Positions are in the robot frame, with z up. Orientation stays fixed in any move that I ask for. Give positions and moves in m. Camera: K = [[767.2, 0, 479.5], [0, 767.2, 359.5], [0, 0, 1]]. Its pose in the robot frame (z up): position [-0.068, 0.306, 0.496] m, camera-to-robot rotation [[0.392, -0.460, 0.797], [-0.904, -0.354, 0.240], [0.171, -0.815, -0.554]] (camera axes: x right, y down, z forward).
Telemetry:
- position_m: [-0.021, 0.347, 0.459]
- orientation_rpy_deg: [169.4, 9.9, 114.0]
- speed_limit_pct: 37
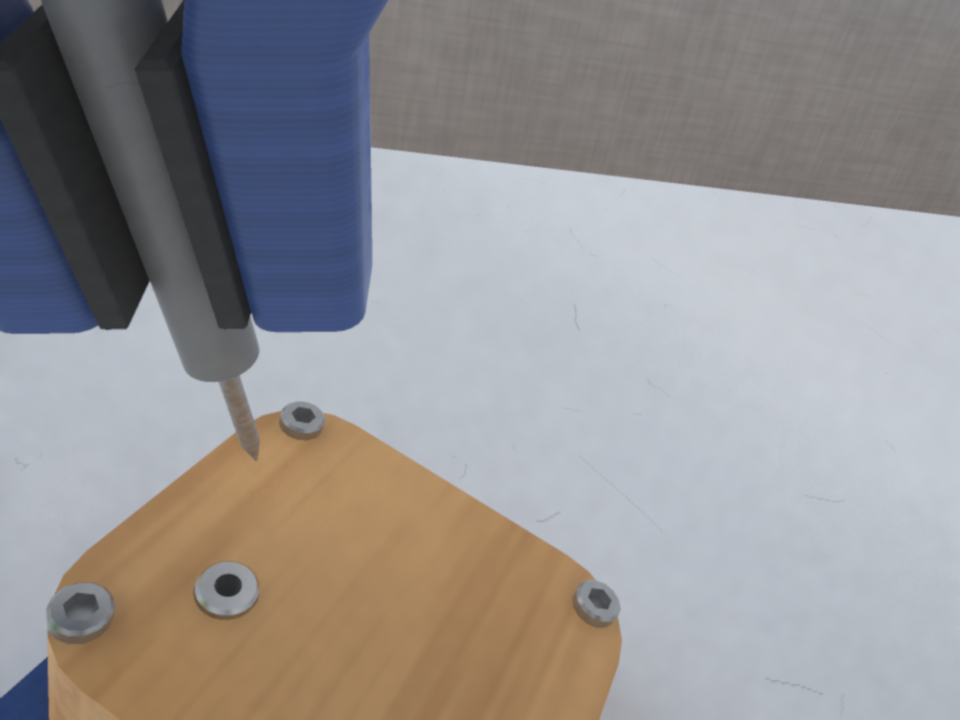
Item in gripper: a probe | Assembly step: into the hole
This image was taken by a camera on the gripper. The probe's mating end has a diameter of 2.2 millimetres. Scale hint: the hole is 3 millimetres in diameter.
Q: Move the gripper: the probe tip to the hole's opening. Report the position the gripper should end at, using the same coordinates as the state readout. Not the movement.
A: [-0.030, 0.344, 0.448]

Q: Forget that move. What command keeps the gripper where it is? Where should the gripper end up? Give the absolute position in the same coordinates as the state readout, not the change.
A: [-0.021, 0.347, 0.459]

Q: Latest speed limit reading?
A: 37%
